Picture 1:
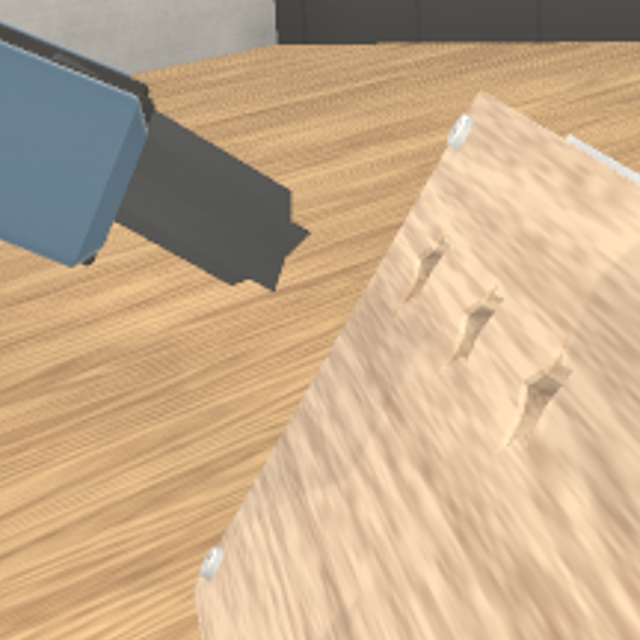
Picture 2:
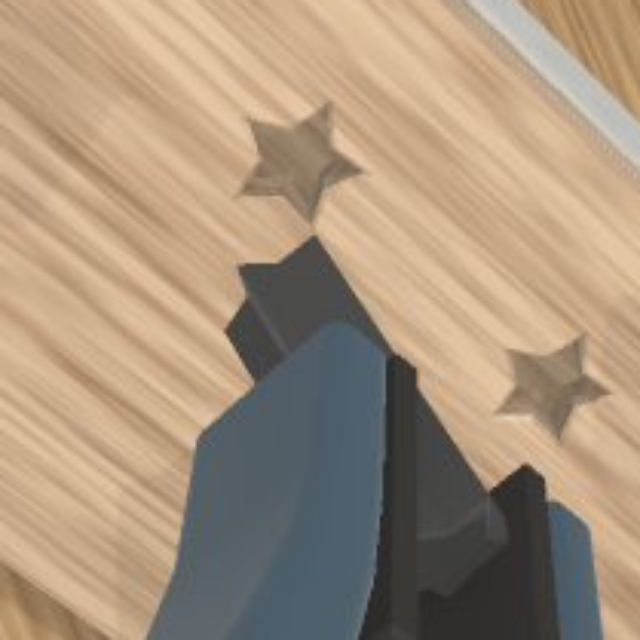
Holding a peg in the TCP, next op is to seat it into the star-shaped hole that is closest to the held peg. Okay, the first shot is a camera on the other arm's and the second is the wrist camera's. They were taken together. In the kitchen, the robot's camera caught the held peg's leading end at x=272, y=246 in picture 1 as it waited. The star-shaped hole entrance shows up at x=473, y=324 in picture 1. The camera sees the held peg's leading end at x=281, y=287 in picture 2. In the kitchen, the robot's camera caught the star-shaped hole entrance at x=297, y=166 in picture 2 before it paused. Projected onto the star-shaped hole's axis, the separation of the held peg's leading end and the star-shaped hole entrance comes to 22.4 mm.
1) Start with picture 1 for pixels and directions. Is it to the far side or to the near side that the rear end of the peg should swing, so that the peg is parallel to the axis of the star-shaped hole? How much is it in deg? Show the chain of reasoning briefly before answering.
If it were straight, the peg would be seen about 81° from end-on
It's seen about 54° from end-on
Its rear end leans 81 - 54 = 27° to the near side, so its tip points to the far side
Answer: far side, 27 degrees

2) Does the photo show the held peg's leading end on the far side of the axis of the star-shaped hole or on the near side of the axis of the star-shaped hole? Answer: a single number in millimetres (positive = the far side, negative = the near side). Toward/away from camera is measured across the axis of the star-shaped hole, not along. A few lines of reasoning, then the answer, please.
Picture 1: tip at x=272, y=246, star-shaped hole at x=473, y=324
Picture 2: tip at x=281, y=287, star-shaped hole at x=297, y=166
Let g be the gap along the axis, d the offset away from picture 1's camera, and s the offset downward in picture 1
s ≈ 3.0 mm
In picture 1 it looks 21.9 mm out along the axis: 0.97 g + 0.23 d = 21.9
In picture 2 it looks -2.2 mm across the axis (right is positive): -0.74 d - 0.68 s = -2.2
Solving: g = 22.5 mm, d = 0.2 mm
Answer: 0.2

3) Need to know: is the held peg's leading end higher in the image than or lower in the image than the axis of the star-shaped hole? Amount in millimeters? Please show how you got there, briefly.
Tip at x=272, y=246, star-shaped hole at x=473, y=324
Gap along the axis ≈ 22.4 mm
Pushed straight in, it lands at x=458, y=349
Its miss has a component of 29.3 px toward the bottom of the picture
Scale that way ≈ 9.69 px/mm
Offset = 29.3 / 9.69 = 3.0 mm
Answer: lower, 3.0 mm

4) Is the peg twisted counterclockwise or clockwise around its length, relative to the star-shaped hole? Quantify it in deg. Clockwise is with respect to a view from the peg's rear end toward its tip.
counterclockwise, 1 degree
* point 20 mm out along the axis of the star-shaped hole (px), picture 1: x=307, y=232
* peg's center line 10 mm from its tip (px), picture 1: x=202, y=206
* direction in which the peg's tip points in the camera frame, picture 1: [0.72, 0.33, 0.60]
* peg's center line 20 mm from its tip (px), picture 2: x=381, y=445
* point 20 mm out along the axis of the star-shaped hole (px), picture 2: x=305, y=252
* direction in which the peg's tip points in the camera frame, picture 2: [-0.43, -0.66, 0.61]
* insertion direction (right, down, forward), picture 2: [-0.09, -0.48, 0.87]
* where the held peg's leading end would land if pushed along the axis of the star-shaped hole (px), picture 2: x=276, y=188

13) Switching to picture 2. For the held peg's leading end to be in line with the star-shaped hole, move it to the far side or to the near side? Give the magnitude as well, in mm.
near side, 2.1 mm

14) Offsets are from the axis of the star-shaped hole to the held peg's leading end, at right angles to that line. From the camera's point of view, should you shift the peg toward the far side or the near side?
The near side
